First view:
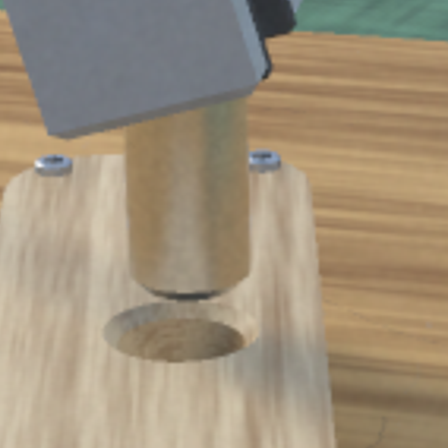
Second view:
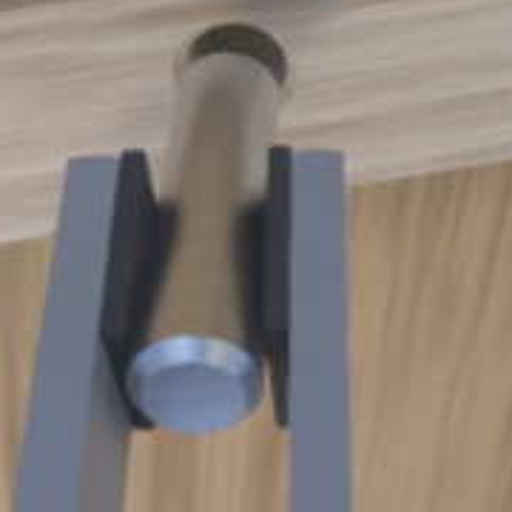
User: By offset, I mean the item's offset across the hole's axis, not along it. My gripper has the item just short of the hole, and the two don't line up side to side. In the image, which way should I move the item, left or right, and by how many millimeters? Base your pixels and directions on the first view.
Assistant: Left, 1.1 mm

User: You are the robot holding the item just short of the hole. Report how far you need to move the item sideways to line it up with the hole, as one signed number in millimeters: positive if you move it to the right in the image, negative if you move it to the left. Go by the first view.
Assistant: -1.1 mm
